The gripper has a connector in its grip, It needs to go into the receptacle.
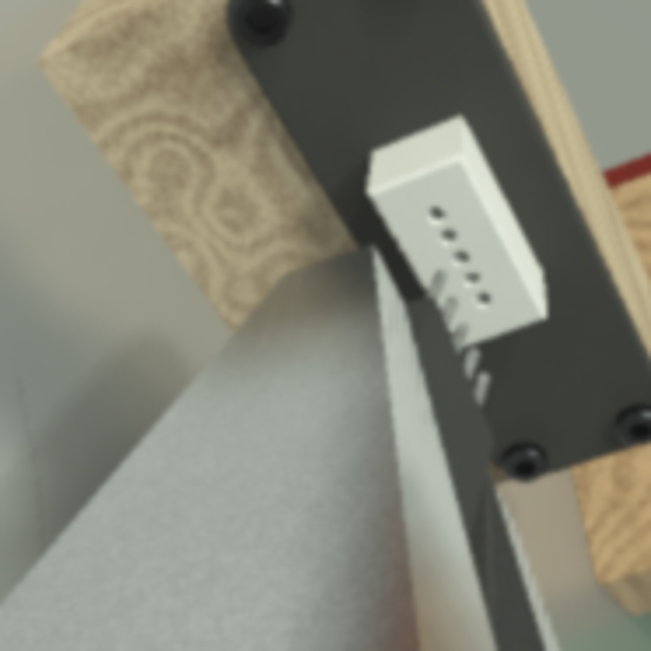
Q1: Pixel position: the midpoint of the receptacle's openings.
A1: (460, 258)
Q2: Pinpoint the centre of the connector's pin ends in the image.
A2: (462, 327)
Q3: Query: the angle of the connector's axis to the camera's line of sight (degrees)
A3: 34 degrees
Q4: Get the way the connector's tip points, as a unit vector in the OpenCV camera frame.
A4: [0.19, -0.44, 0.88]
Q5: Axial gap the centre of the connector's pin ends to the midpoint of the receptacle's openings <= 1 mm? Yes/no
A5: No
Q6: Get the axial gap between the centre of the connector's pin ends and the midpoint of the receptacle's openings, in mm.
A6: 14 mm
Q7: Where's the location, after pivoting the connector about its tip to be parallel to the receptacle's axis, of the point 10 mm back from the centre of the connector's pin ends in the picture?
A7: (462, 386)
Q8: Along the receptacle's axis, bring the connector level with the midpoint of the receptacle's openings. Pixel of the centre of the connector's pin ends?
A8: (462, 257)
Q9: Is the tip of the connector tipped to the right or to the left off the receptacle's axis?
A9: Right
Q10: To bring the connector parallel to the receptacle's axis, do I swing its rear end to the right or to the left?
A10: Right
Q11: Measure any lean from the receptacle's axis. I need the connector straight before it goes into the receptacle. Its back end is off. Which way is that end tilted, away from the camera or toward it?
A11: Toward the camera.
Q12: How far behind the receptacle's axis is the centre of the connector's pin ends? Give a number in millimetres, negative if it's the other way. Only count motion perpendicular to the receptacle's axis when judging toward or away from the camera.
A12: 0
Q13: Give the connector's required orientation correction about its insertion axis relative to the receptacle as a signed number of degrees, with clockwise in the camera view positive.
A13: -4°
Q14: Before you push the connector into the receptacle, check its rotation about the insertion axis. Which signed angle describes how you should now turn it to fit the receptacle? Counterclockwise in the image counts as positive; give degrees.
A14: +4°
